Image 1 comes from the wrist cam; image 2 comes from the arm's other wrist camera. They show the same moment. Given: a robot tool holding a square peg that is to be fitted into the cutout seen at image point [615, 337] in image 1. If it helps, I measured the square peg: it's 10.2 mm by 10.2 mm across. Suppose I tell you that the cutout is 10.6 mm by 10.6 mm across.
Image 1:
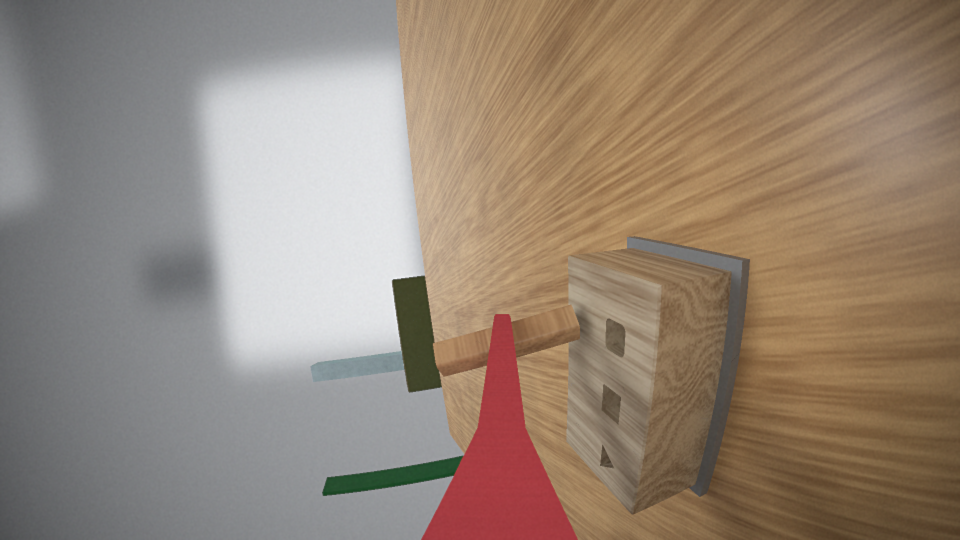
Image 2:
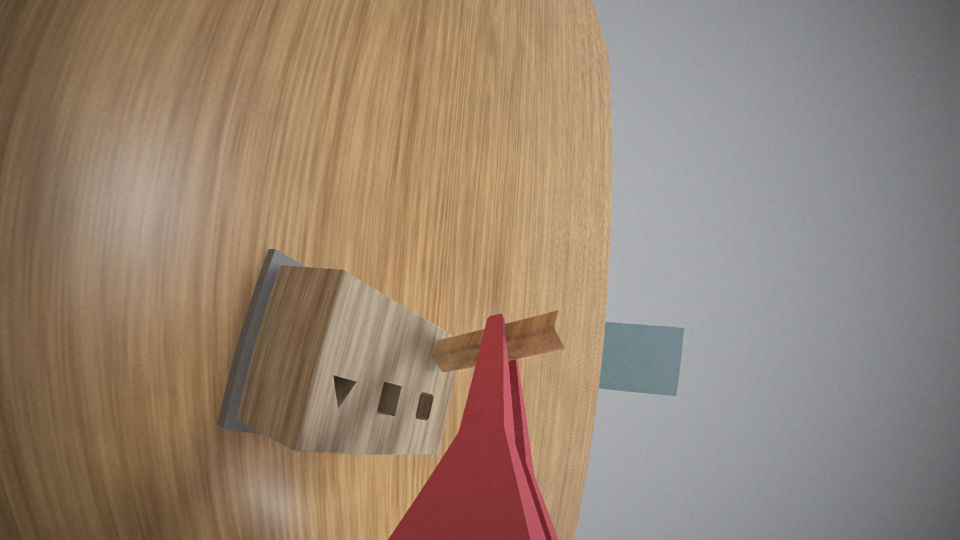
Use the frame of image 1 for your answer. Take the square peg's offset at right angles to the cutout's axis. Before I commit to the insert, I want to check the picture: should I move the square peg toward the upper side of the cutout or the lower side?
Move it toward the lower side in the picture.
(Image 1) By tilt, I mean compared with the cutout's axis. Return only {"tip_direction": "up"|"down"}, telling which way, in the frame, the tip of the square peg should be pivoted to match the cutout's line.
{"tip_direction": "down"}
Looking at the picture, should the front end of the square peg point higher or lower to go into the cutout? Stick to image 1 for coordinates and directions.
lower
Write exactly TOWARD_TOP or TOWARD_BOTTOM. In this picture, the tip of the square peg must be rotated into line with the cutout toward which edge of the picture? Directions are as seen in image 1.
TOWARD_BOTTOM
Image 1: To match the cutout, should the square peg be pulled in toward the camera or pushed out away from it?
Pulled in
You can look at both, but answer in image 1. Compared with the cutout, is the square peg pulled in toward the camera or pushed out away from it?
Pushed out
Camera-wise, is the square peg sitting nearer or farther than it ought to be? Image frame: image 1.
farther
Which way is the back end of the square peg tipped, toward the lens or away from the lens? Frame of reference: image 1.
Away from the lens
